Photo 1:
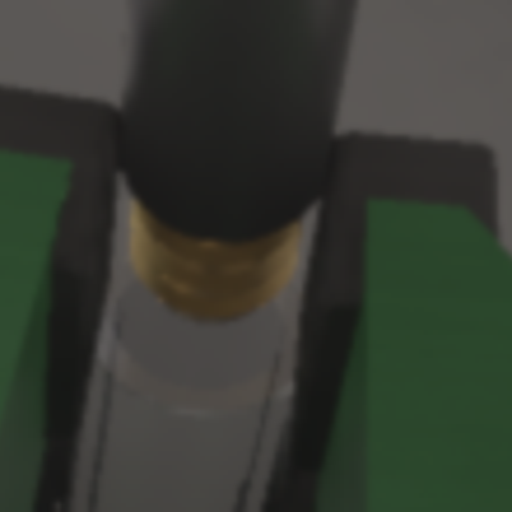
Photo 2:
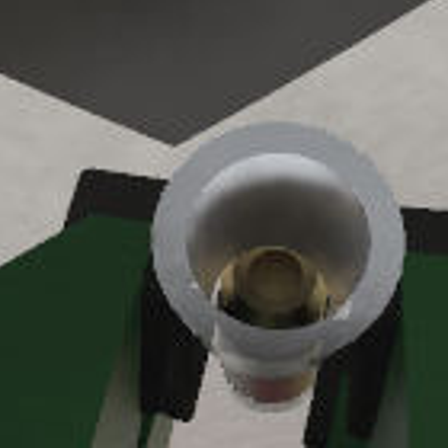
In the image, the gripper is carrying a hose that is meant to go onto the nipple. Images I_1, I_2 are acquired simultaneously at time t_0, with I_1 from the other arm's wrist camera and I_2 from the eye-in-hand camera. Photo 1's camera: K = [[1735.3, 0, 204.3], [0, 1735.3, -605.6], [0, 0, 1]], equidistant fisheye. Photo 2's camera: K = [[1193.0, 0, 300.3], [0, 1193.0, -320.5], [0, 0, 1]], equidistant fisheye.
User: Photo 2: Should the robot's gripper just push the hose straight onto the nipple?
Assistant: Not yet. Tilt the hose's rear end 11° away from the camera, pivoting on its leading end. Shift the hose 4 mm away from the camera. Then slide it straight on.
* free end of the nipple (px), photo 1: [211, 270]
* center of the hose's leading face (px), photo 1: [199, 324]
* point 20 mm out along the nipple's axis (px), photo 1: [196, 401]
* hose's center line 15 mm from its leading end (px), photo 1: [176, 448]
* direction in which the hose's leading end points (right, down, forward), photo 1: [0.11, -0.94, -0.31]
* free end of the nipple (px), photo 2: [275, 274]
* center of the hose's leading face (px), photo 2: [270, 302]
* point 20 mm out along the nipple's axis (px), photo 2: [277, 210]
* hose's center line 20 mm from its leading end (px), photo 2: [273, 283]
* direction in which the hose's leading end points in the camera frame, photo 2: [-0.03, 0.57, 0.82]
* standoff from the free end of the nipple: 2 mm
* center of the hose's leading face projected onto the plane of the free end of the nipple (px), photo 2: [270, 306]
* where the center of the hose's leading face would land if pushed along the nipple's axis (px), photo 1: [201, 313]
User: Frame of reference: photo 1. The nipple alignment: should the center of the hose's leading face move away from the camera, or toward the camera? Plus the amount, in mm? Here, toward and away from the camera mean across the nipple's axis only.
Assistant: away, 4 mm
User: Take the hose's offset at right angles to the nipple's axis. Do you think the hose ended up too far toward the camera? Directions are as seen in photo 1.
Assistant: Yes
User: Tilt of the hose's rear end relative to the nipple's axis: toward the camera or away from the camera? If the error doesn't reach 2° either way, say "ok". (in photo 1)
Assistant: toward
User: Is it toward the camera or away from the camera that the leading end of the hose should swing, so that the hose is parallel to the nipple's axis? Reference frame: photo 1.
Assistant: toward
